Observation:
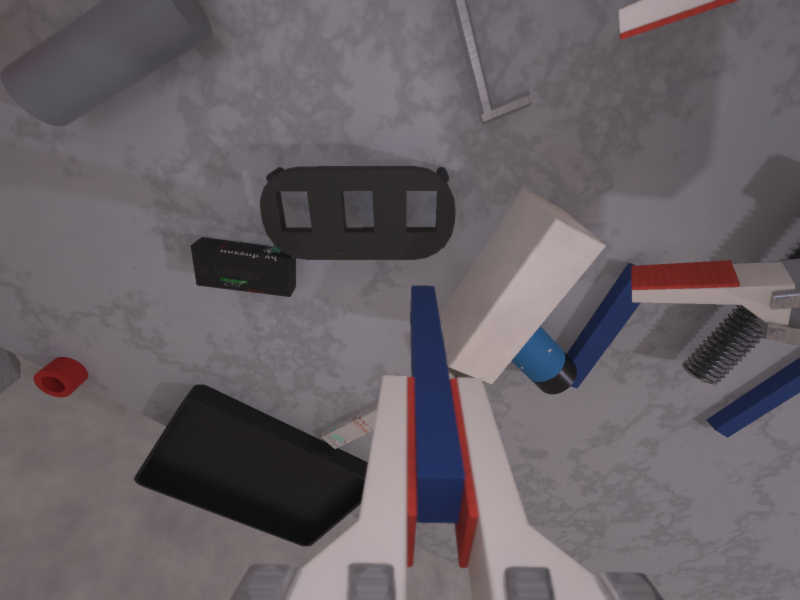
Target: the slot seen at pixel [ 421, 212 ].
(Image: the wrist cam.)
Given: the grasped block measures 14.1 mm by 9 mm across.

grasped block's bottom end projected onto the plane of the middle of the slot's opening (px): [419, 260]
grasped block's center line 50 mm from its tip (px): [429, 384]

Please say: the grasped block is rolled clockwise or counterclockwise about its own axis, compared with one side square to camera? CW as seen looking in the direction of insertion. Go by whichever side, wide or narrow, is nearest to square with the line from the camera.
clockwise
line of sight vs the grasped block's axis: 28 degrees
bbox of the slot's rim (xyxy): [406, 191, 438, 232]
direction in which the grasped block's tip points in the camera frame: [0.00, -0.44, 0.90]

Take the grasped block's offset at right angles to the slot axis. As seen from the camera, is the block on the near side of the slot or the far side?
far

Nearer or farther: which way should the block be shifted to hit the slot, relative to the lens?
Nearer
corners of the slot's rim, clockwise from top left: [406, 191], [438, 191], [436, 232], [406, 232]
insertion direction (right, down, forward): [0.01, -0.49, 0.87]

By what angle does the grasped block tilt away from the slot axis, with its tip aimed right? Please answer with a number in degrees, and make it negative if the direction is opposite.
-1
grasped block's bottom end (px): [421, 301]
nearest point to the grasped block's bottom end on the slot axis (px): [425, 244]
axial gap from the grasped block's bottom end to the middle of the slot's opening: 39.1 mm
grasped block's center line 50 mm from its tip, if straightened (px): [427, 392]

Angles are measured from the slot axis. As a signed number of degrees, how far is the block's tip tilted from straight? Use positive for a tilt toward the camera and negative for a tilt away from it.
-3°

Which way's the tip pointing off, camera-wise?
Away from the camera.

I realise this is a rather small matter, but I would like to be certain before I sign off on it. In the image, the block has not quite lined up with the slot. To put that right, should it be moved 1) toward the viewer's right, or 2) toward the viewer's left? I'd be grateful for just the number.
1
